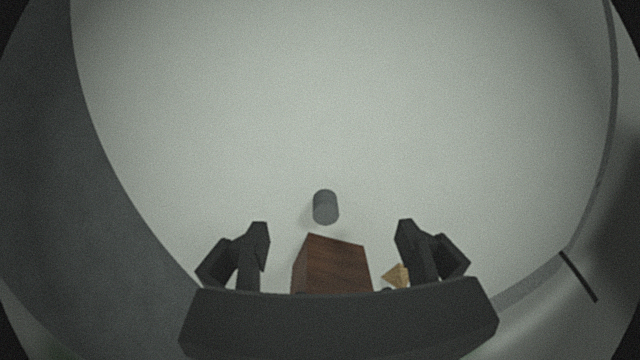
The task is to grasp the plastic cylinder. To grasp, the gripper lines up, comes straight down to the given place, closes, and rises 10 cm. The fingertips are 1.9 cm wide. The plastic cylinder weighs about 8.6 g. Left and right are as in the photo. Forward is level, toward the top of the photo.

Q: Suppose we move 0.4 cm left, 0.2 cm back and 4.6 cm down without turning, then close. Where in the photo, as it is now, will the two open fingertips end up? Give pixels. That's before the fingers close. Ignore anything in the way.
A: [275, 197] and [375, 196]

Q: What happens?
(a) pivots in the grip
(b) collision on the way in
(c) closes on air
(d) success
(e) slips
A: d

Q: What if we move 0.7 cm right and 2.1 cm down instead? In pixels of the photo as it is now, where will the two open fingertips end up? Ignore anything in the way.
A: [283, 213] and [396, 210]

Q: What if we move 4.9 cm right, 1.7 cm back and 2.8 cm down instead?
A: [337, 224] and [431, 219]

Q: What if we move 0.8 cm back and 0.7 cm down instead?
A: [272, 234] and [390, 231]
